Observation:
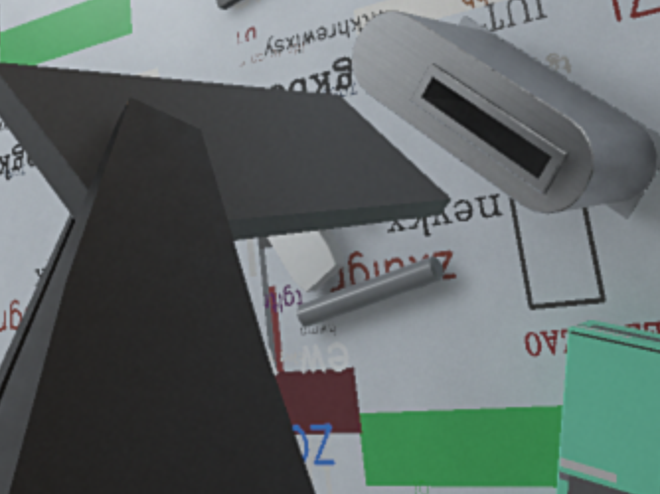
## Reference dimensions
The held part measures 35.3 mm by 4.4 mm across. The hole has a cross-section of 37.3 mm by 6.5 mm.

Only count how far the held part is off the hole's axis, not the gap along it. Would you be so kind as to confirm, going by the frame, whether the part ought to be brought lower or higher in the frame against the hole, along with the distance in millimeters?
Higher, 6 mm
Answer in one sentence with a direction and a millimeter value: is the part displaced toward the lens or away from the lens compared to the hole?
It is displaced 4 mm away from the lens.
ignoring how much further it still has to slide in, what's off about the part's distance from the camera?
it's too far
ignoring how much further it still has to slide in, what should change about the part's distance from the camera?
make it closer
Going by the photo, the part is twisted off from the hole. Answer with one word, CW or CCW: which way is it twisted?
CW
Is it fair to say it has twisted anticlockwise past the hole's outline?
No
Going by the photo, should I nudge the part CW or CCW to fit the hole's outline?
Nudge it 6° CCW.
